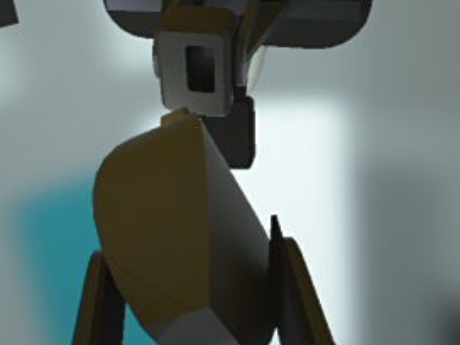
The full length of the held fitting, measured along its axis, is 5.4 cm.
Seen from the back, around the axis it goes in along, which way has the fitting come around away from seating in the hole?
Counterclockwise
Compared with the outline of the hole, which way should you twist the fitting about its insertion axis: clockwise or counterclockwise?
Twist it clockwise.
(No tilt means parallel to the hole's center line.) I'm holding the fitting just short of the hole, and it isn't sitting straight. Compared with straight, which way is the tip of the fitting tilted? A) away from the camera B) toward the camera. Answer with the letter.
A
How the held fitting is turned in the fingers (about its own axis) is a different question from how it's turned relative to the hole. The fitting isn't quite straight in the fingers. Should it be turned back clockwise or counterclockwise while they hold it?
It should be turned back clockwise, 22.6 degrees.
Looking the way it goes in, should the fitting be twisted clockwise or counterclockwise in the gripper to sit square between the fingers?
It should be twisted clockwise in the gripper.
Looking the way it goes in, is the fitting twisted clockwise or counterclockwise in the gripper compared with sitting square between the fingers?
It's twisted counterclockwise in the gripper.
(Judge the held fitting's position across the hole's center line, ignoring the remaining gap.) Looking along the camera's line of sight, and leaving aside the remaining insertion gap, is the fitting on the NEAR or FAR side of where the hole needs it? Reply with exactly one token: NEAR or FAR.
FAR
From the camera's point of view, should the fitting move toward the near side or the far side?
Toward the near side.
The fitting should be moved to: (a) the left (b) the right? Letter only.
a
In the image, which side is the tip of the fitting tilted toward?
Left
